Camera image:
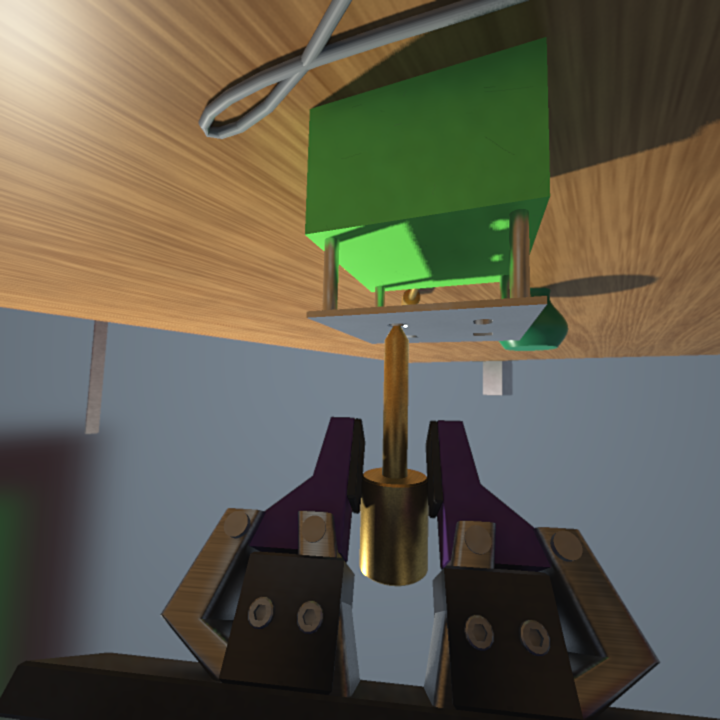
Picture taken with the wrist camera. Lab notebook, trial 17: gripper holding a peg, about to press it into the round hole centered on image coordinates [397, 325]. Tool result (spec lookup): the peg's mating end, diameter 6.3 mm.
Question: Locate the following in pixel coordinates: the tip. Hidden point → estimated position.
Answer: (396, 326)
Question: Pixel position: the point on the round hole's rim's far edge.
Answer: (397, 327)
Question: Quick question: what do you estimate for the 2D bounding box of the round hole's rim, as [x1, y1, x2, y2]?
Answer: [388, 323, 407, 327]
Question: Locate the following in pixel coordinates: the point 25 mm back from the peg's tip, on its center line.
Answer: (395, 424)
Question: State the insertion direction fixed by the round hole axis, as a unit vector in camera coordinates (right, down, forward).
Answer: [0.02, -1.00, 0.08]
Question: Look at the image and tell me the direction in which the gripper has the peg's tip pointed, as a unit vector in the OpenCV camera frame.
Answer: [0.02, -1.00, 0.08]
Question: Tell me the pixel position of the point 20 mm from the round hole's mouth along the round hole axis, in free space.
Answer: (396, 382)
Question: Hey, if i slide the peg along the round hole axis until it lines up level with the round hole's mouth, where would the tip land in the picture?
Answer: (397, 304)
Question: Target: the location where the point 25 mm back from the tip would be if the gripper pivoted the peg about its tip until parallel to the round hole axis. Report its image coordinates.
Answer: (395, 424)
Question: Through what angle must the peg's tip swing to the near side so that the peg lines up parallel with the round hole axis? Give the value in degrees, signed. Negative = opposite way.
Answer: 0.0
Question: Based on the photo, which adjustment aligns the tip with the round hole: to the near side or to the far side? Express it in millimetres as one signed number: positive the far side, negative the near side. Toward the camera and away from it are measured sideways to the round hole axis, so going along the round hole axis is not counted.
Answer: 29
